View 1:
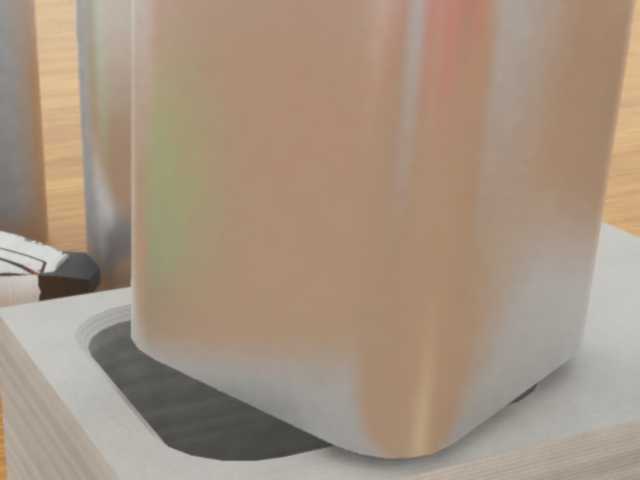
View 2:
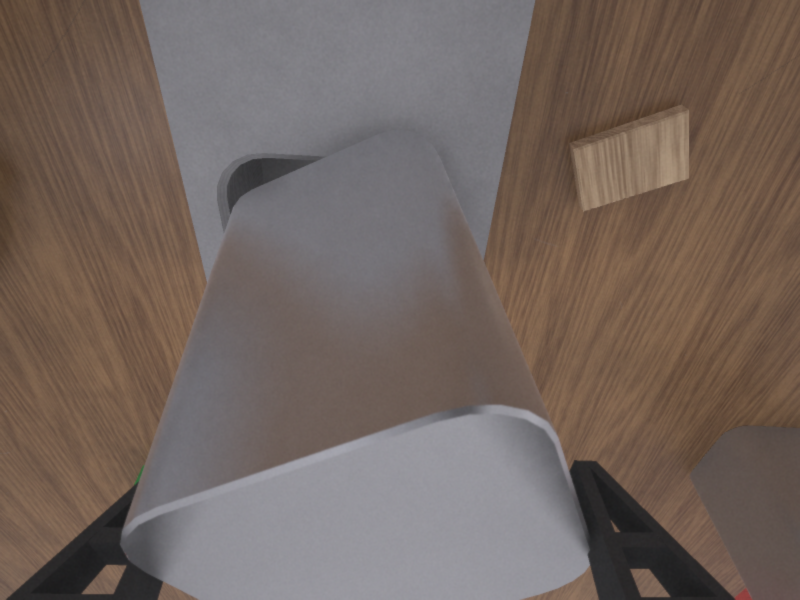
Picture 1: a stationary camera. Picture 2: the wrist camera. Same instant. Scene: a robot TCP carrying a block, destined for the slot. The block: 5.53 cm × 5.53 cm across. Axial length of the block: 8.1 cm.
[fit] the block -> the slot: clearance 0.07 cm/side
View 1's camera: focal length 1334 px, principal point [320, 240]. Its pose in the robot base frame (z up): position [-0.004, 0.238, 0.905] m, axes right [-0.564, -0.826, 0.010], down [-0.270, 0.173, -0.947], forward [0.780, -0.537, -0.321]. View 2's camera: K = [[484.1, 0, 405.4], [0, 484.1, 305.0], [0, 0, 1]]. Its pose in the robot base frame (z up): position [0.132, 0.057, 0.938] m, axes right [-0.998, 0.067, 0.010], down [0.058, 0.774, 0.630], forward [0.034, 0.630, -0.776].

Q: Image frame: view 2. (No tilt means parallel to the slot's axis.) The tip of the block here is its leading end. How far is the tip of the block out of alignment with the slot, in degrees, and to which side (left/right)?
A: 5.8 degrees, left

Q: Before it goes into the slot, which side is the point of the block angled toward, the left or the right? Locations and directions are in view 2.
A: It's angled toward the left.

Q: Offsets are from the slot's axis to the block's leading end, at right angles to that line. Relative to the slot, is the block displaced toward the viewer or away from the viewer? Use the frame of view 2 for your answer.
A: Toward the viewer

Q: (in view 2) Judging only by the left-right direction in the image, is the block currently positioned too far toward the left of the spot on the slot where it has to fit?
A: No

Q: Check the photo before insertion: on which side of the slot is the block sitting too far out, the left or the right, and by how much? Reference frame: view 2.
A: The right, 7 mm

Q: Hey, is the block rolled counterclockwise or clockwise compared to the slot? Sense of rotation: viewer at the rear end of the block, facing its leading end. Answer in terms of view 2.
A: Counterclockwise

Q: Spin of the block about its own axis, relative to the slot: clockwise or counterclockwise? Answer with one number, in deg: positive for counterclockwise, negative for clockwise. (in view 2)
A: 25.1

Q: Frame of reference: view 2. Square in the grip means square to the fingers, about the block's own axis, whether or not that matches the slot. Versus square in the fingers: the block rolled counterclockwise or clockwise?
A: Counterclockwise
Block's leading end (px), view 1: [359, 335]
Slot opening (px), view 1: [299, 351]
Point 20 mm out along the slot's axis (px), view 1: [299, 229]
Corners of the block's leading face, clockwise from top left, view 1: [105, 336], [328, 233], [602, 334], [403, 478]
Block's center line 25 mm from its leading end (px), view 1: [372, 182]
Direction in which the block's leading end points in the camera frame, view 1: [-0.06, 0.91, 0.40]
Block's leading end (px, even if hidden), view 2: [363, 251]
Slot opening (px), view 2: [336, 260]
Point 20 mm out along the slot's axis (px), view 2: [328, 304]
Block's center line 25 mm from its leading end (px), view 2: [368, 310]
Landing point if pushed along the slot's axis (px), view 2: [364, 242]
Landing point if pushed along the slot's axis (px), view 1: [359, 362]
